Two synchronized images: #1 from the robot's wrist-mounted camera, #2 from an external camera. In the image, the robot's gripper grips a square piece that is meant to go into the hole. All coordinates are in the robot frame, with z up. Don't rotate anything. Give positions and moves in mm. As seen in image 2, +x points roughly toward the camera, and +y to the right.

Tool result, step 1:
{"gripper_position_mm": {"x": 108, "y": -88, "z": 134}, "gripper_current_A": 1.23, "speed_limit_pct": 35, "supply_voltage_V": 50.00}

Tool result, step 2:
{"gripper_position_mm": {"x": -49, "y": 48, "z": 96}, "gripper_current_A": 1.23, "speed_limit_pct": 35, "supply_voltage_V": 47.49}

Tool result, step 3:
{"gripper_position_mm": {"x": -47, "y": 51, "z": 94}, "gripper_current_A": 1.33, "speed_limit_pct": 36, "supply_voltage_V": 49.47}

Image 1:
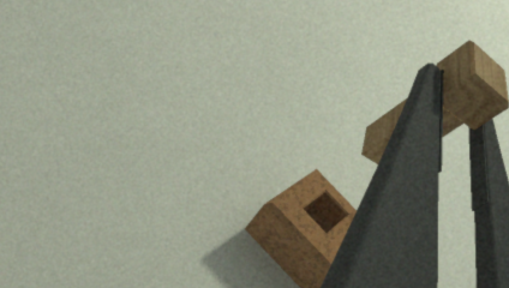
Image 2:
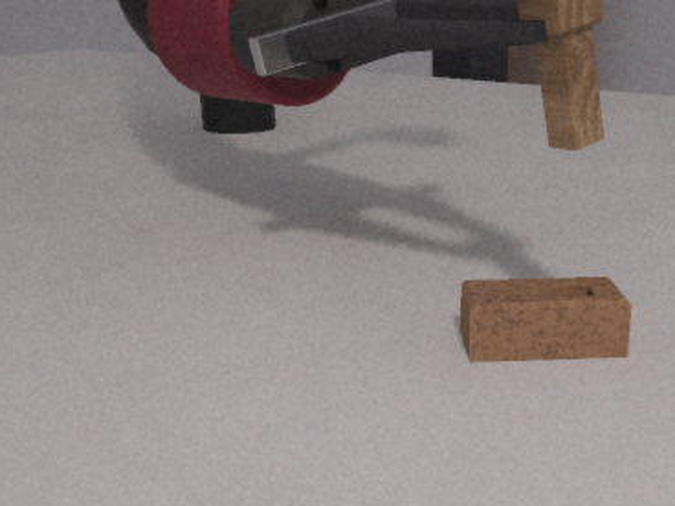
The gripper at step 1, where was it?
{"x": 108, "y": -88, "z": 134}
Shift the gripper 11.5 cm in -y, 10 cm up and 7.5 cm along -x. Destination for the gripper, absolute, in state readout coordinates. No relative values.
{"x": -122, "y": -64, "z": 194}
